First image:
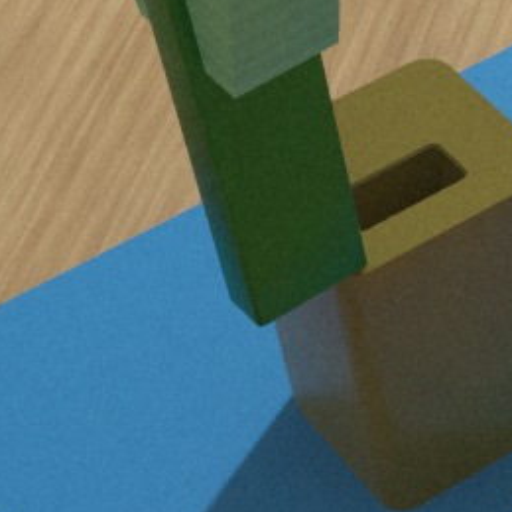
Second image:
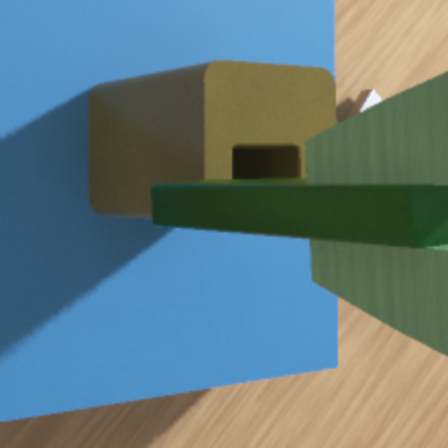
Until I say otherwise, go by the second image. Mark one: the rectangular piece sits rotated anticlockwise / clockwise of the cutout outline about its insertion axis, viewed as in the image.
anticlockwise

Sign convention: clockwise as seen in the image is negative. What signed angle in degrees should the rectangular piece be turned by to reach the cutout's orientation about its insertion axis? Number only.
-3

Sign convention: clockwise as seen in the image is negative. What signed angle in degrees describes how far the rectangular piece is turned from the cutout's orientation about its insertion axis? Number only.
3

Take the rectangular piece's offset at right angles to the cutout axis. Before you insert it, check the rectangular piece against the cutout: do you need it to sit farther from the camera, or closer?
Farther

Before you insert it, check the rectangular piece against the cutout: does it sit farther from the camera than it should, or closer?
Closer

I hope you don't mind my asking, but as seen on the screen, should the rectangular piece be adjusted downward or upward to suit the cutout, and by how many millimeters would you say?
Upward, 7 mm

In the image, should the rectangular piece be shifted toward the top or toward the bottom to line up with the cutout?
Toward the top

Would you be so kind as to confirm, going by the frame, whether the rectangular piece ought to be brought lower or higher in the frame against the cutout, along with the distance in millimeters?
Higher, 7 mm
